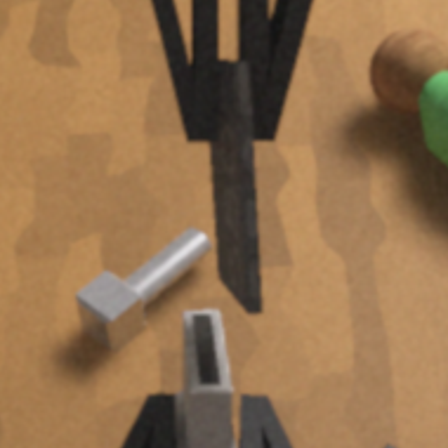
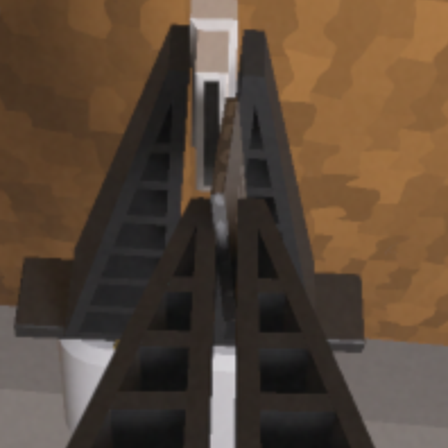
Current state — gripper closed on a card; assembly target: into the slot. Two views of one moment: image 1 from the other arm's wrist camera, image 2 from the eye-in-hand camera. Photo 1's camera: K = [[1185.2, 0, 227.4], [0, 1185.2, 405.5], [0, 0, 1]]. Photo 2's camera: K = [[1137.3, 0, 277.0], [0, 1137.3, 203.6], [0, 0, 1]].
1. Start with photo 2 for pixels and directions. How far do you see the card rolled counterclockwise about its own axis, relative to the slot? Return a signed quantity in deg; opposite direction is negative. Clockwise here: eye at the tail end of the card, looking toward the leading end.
+6
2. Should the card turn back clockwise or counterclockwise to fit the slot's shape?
clockwise
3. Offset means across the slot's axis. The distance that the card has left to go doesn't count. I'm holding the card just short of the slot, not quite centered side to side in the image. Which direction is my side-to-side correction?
Leftward.
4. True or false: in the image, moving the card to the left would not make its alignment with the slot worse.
True
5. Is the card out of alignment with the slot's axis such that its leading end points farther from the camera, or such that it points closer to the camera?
Farther
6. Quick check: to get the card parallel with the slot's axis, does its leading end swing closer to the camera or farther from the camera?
Closer
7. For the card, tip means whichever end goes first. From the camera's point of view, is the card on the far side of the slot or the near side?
The near side
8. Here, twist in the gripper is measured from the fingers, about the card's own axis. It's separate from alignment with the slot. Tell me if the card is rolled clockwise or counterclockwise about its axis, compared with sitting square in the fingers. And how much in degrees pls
6° counterclockwise
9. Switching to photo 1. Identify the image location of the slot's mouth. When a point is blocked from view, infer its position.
(205, 346)
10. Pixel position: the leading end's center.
(239, 295)
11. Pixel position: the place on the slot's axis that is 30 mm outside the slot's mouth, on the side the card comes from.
(205, 138)
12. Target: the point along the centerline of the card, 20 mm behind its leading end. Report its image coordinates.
(230, 152)
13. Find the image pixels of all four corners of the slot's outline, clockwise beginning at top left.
(191, 313), (210, 313), (221, 385), (199, 385)
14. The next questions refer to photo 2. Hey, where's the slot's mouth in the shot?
(211, 135)
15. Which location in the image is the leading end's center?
(237, 156)
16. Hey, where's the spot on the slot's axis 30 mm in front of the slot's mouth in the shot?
(206, 250)
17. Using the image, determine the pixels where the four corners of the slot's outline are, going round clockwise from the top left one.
(203, 80), (219, 80), (218, 186), (203, 186)
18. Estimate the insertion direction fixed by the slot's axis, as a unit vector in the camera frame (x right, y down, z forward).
[-0.02, -0.67, 0.74]
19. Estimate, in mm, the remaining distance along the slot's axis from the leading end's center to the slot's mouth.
7.3 mm
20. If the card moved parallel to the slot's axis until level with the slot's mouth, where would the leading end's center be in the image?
(237, 131)
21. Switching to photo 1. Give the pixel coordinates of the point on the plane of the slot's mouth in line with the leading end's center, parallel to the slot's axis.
(238, 342)
